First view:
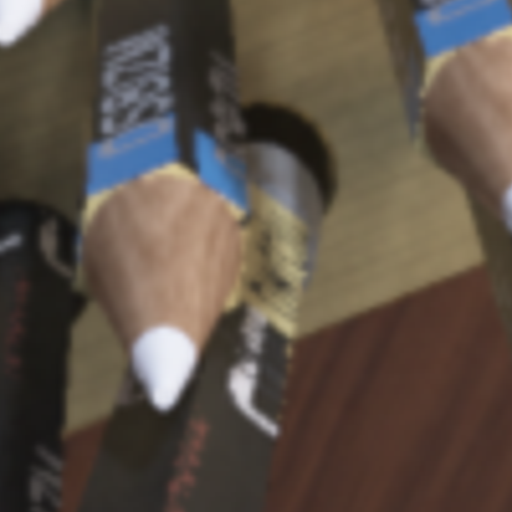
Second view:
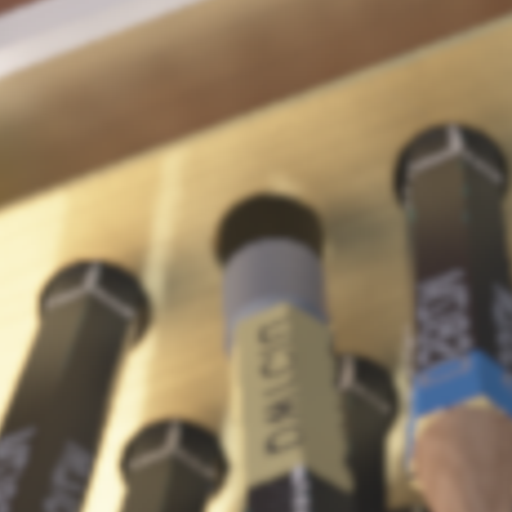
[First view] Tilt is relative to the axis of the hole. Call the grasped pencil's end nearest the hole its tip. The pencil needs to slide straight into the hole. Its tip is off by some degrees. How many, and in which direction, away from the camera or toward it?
8.0 degrees, away from the camera.

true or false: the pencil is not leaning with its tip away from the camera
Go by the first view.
false

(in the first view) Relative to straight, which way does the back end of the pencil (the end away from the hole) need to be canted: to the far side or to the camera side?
Far side

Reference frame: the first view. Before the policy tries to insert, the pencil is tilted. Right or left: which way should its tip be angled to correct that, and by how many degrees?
Left, 4.9 degrees
